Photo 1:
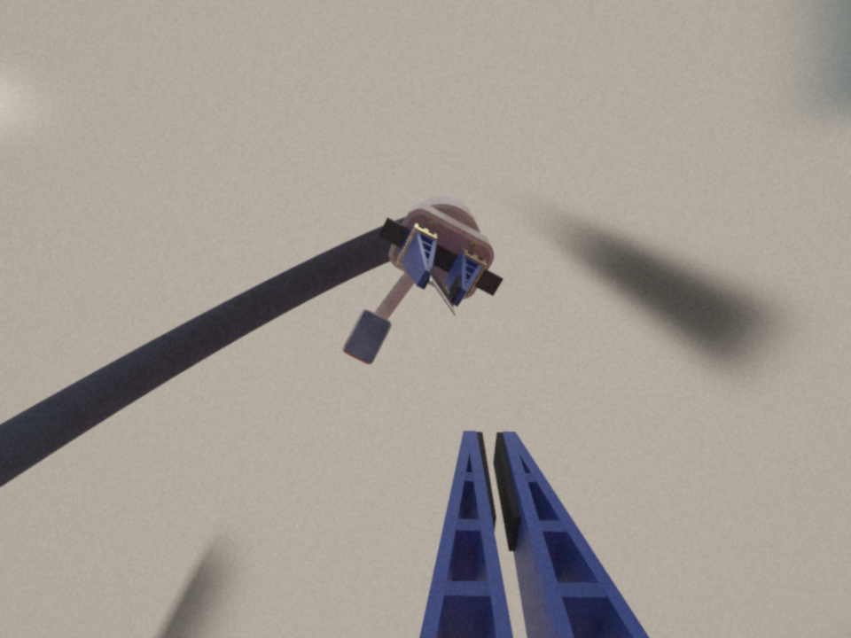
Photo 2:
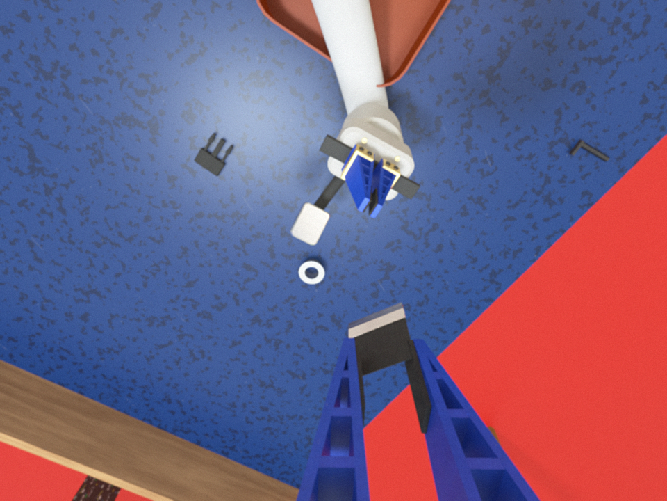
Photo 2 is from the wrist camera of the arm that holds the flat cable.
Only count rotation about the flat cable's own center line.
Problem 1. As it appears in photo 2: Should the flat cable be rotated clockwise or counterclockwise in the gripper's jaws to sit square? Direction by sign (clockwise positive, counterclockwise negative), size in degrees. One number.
29
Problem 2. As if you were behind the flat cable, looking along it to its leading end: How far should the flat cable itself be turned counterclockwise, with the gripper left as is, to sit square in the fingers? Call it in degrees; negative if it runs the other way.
-29
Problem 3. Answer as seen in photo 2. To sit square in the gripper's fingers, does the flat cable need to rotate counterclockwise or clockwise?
Clockwise
